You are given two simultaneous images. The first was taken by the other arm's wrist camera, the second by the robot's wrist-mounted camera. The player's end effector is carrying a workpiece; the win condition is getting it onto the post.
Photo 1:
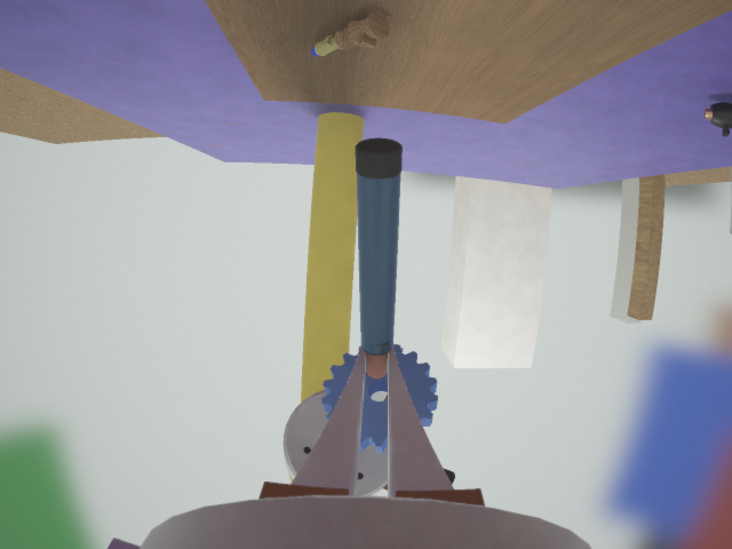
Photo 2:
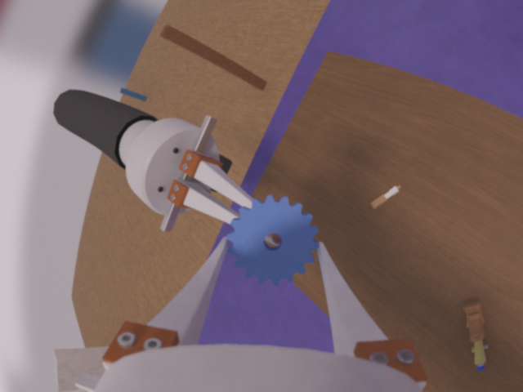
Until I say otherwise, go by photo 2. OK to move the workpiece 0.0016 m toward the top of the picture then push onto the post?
Not yet. That move goes the wrong way. Swing the workpiece's tail end 10° left, pivoting on its leading end. Move the workpiece 0.0016 m toward the bottom of the picture. Then guide it straight on.
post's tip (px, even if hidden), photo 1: (376, 372)
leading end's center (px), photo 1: (379, 391)
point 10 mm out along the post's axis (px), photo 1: (376, 387)
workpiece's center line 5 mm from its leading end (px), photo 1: (380, 396)
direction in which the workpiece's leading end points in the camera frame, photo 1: [-0.08, -0.70, -0.71]
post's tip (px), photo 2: (277, 238)
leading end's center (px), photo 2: (273, 238)
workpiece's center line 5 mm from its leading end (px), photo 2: (273, 240)
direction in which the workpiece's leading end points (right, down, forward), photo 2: [0.04, -0.01, 1.00]
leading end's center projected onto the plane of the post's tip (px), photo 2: (276, 235)
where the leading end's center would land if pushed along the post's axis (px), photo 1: (379, 375)
